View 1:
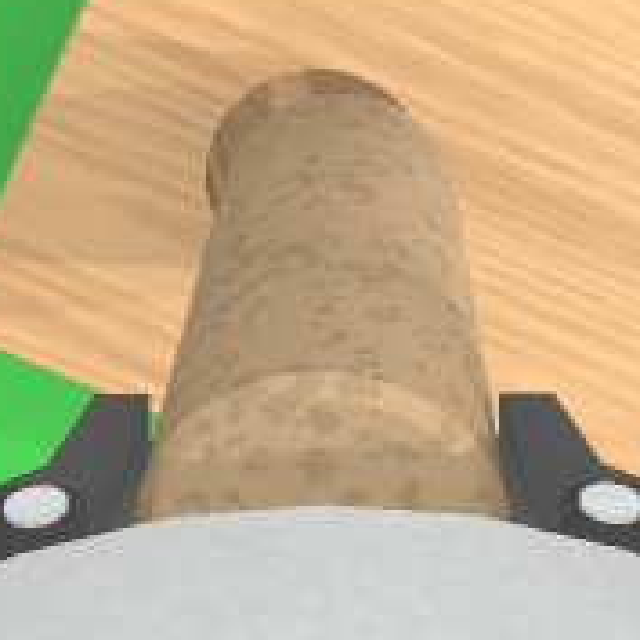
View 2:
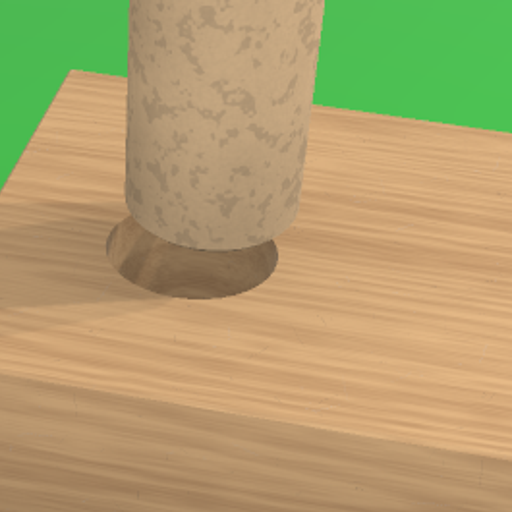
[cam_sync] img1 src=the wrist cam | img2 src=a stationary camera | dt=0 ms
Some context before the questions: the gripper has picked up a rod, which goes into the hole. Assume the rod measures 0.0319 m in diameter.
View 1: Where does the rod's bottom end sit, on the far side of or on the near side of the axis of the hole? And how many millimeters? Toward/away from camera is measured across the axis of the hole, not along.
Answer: 0 mm

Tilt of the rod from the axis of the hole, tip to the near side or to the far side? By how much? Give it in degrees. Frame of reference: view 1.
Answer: Near side, 4 degrees

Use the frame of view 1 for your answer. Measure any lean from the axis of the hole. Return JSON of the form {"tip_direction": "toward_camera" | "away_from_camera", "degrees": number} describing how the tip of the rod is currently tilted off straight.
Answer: {"tip_direction": "toward_camera", "degrees": 4}

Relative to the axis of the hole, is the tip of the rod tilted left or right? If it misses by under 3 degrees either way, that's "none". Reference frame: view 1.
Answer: none

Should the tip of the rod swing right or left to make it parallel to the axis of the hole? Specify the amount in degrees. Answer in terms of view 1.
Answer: Left, 2 degrees

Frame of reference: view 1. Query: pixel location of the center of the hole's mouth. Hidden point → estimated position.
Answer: (317, 177)

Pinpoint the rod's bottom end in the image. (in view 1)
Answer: (339, 200)

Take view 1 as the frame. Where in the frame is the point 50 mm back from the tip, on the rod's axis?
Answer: (329, 401)

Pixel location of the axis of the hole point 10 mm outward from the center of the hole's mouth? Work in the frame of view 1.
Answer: (316, 200)

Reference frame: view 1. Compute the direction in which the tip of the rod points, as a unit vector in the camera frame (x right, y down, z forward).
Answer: [0.01, -0.32, 0.95]

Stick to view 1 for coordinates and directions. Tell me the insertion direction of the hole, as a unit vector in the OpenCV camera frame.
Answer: [-0.02, -0.25, 0.97]

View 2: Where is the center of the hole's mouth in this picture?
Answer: (192, 249)

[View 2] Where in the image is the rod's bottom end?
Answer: (211, 203)

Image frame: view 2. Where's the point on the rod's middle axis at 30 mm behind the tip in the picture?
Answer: (222, 56)

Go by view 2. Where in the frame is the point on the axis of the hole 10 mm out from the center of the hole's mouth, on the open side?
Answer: (195, 203)

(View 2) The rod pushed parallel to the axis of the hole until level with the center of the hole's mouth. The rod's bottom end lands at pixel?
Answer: (208, 248)

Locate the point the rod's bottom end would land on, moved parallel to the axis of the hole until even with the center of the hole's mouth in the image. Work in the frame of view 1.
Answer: (338, 177)

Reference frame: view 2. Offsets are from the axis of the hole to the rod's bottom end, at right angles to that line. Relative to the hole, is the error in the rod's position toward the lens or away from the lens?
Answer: Away from the lens

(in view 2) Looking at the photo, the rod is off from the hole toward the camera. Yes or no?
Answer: No
